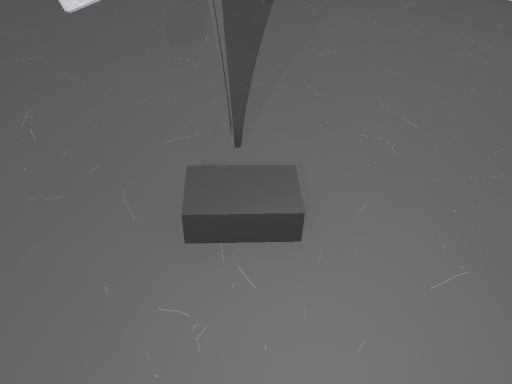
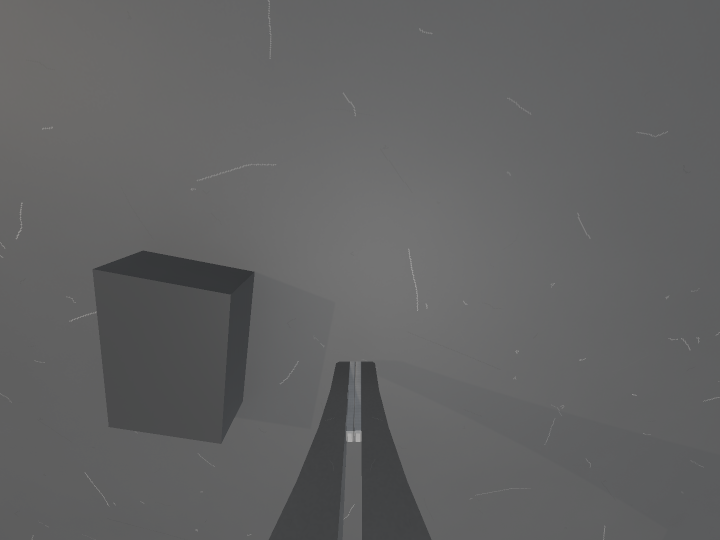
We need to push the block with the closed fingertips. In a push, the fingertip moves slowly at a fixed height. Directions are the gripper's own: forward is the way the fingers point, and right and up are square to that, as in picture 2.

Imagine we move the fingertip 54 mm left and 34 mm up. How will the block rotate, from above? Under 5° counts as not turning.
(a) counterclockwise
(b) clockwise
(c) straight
a

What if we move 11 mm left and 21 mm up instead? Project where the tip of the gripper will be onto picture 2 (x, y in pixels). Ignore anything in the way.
(323, 316)

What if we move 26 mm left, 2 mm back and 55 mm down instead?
(297, 471)
